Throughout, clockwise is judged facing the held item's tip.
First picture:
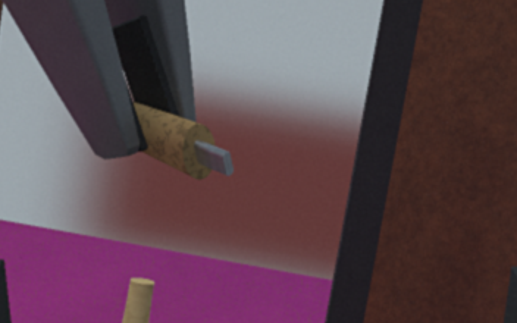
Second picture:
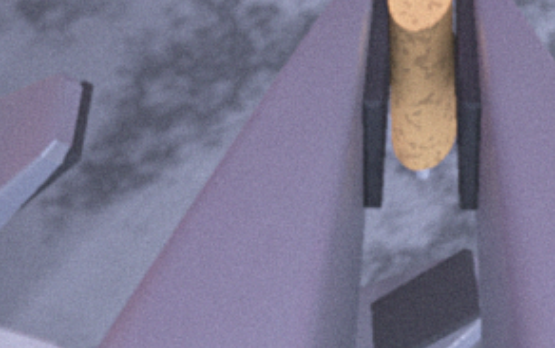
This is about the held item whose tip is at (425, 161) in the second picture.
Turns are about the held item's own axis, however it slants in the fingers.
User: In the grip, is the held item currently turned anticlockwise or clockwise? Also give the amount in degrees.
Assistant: Anticlockwise, 11 degrees
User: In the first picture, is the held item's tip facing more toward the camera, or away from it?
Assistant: Toward
